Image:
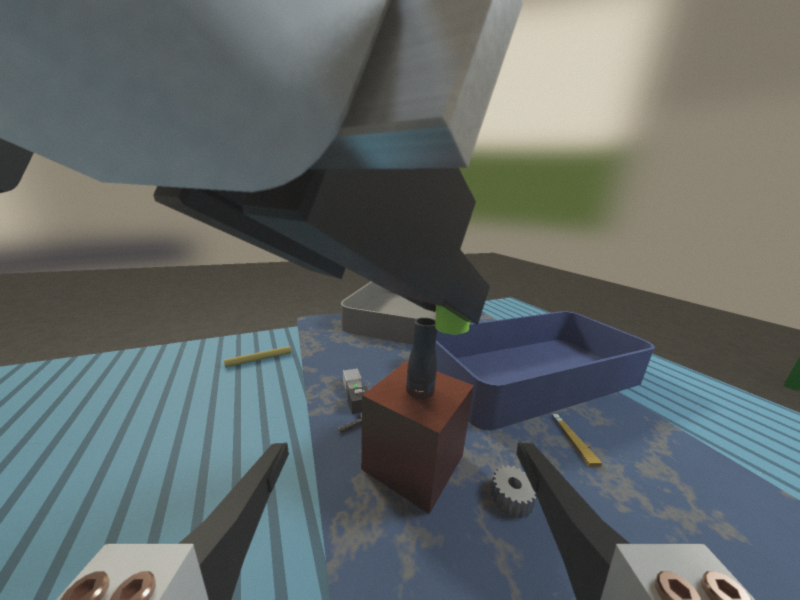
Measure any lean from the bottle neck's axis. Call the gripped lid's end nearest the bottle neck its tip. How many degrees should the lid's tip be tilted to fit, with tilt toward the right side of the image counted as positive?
-4°
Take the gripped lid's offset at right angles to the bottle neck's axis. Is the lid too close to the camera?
Yes.
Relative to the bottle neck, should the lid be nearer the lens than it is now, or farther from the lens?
Farther
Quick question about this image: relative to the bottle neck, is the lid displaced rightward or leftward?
It's displaced rightward.
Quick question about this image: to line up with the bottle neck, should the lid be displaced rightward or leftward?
It should be displaced leftward.
